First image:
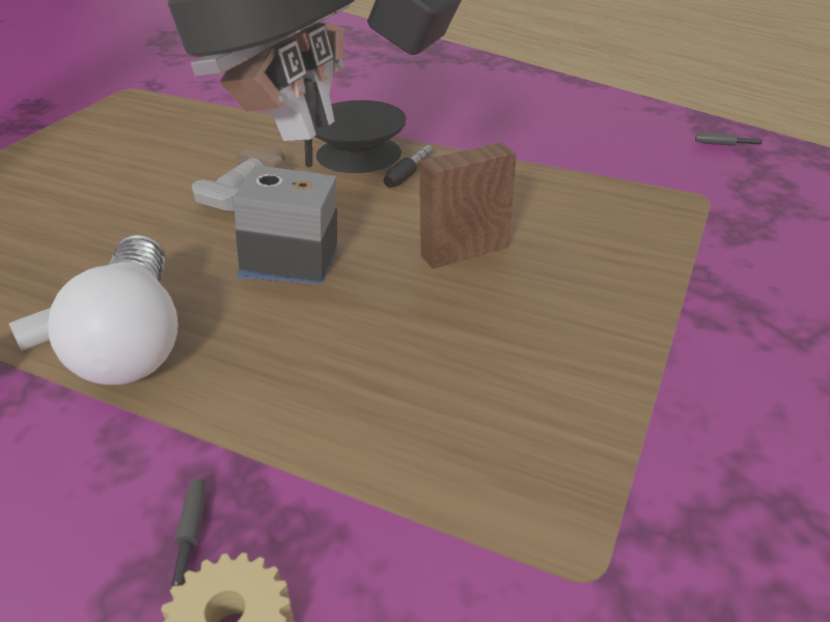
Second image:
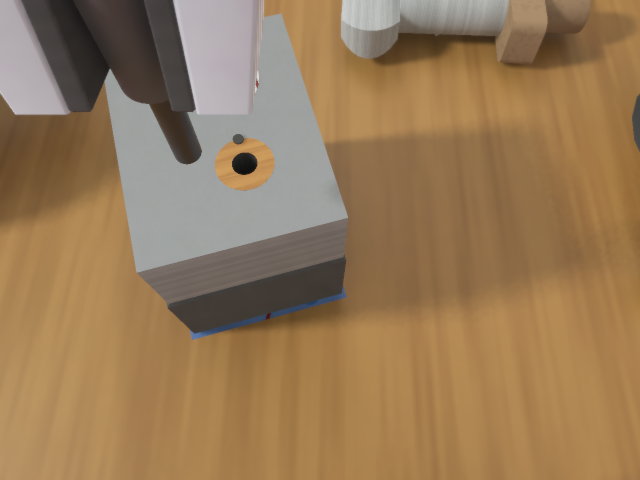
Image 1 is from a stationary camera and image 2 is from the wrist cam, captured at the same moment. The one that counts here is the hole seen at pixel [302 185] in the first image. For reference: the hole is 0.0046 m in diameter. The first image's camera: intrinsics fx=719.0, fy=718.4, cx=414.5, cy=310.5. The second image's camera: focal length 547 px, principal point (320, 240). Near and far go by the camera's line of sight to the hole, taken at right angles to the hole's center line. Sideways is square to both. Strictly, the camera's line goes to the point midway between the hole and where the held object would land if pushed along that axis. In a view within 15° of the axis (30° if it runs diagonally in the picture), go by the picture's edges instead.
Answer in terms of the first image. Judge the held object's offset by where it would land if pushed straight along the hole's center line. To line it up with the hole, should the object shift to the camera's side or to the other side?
the other side

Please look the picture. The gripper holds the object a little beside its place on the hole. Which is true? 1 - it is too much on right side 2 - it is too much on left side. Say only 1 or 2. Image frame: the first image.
1

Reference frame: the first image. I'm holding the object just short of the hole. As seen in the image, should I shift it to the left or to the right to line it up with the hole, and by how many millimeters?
To the left, 3.4 mm

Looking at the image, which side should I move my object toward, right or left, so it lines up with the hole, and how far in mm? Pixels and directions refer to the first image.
Left, 3.4 mm
